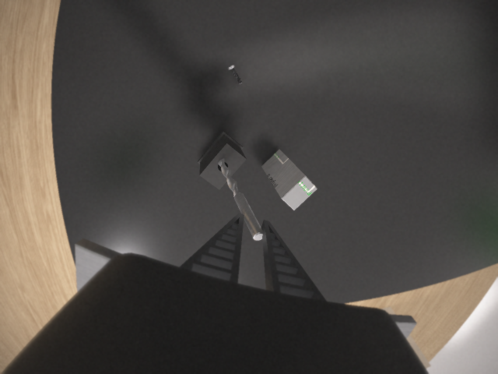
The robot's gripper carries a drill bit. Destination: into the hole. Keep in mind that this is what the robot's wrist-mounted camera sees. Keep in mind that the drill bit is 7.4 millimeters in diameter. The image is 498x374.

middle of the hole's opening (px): (222, 166)
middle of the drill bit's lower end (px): (221, 161)
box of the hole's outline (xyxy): [217, 161, 228, 171]
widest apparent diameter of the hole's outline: 10 px
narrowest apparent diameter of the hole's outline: 10 px
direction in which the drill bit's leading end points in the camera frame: [-0.33, -0.57, 0.75]
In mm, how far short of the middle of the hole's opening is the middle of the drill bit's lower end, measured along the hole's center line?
Unclear at this size: roughly 0 to 19 mm. A closer look would settle it.
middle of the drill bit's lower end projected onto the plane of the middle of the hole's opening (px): (221, 161)
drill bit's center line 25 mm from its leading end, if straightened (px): (223, 171)
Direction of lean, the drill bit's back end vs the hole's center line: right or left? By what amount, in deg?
8.0° right
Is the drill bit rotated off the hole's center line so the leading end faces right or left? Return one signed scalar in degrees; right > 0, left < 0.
-8.0
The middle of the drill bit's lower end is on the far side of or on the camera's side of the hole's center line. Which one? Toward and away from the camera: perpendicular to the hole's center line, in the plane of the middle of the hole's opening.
camera's side
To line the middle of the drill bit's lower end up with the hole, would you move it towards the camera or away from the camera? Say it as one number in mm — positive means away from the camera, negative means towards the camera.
6
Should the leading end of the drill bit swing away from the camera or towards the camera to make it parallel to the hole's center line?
away
